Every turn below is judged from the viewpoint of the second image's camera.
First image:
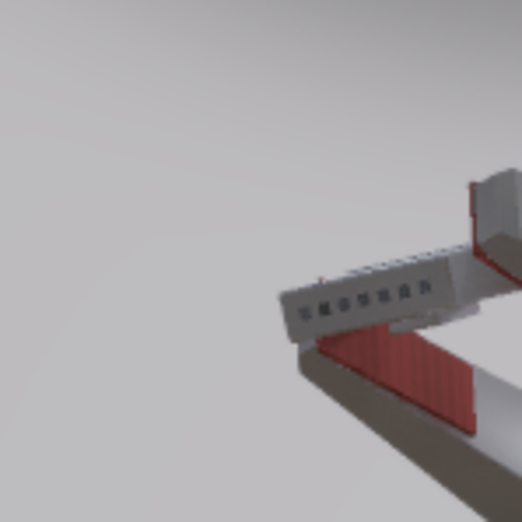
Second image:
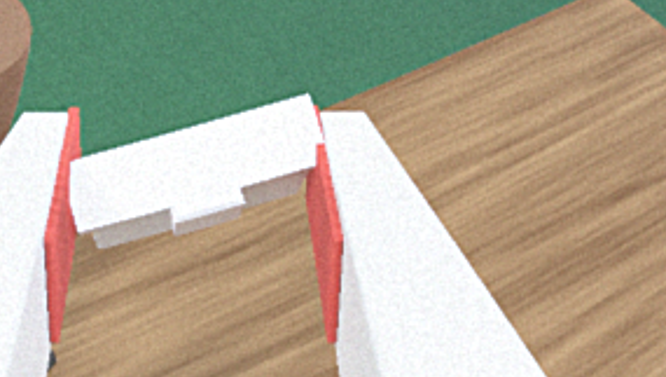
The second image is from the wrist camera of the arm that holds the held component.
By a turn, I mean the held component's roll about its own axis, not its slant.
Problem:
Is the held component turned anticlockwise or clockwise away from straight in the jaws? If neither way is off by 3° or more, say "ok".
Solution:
anticlockwise
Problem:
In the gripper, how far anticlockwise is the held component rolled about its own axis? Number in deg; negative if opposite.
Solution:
16
